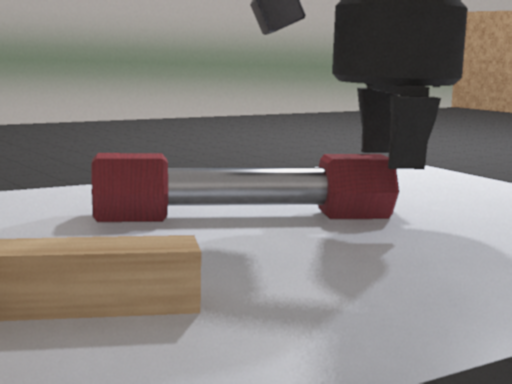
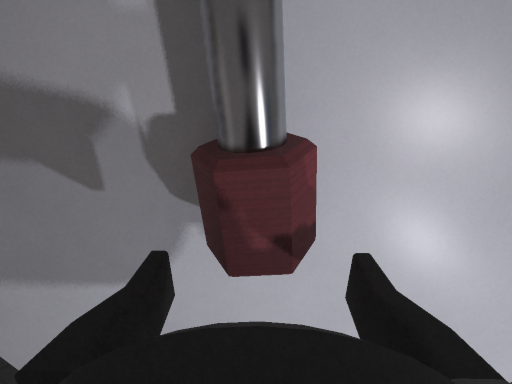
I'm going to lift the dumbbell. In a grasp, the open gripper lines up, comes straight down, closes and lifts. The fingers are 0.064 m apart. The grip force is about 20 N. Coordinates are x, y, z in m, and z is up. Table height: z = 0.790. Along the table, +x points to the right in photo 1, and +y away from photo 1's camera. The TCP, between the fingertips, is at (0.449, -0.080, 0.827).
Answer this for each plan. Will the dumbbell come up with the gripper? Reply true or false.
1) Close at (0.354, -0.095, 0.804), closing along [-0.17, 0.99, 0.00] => true
